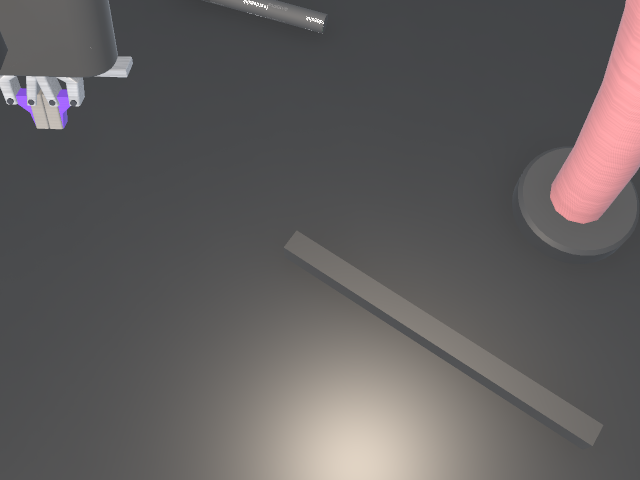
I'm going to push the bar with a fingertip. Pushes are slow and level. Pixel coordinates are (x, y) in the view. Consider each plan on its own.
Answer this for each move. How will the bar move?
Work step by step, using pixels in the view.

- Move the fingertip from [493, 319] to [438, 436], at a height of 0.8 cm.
Center of mass: [434, 336]
Looking along the push, its line passes 3.2 cm left of the center of mass.
Pushing on the left turns it clockwise.
Answer: It slides, and turns clockwise by about 30° (seen from above).

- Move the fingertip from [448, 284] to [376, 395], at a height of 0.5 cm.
Center of mass: [434, 336]
Looking along the push, its line passes 1.1 cm right of the center of mass.
Pushing on the right turns it counterclockwise.
Answer: It slides, and turns counterclockwise by about 30° (seen from above).

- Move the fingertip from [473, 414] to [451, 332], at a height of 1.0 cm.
Center of mass: [434, 336]
Looking along the push, its line passes 1.2 cm right of the center of mass.
Pushing on the right turns it counterclockwise.
Answer: It slides, and turns counterclockwise by about 20° (seen from above).

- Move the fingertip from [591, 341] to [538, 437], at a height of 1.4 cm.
Center of mass: [434, 336]
Looking along the push, its line passes 9.2 cm left of the center of mass.
Pushing on the left turns it clockwise.
Answer: It slides, and turns clockwise by about 15° (seen from above).

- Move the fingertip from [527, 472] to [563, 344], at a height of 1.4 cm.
Center of mass: [434, 336]
Looking along the push, its line passes 8.4 cm right of the center of mass.
Pushing on the right turns it counterclockwise.
Answer: It slides, and turns counterclockwise by about 25° (seen from above).
